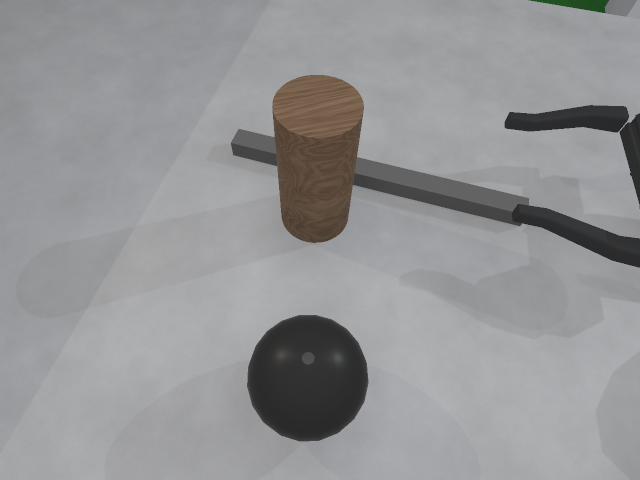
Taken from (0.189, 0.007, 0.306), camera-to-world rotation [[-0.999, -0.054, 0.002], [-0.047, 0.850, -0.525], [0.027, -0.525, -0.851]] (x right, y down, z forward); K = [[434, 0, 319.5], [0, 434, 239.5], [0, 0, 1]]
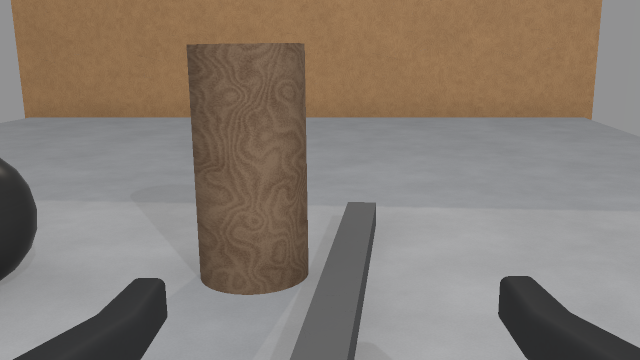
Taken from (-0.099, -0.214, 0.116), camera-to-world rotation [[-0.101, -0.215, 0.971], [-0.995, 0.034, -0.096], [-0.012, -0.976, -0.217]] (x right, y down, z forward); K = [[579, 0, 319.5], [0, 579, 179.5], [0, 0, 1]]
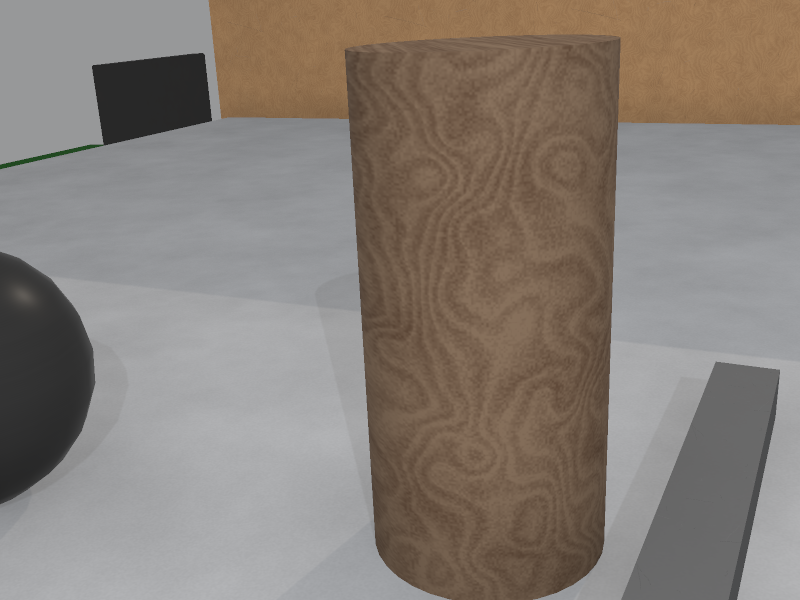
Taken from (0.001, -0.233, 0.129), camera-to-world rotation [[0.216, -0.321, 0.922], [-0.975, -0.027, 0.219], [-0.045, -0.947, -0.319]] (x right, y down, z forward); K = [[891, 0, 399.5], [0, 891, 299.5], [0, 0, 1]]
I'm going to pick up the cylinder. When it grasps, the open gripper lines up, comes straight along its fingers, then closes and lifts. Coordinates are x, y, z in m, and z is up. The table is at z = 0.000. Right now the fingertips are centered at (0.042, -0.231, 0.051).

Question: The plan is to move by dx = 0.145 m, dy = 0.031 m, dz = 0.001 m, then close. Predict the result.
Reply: It's held firmly, and lifts cleanly.
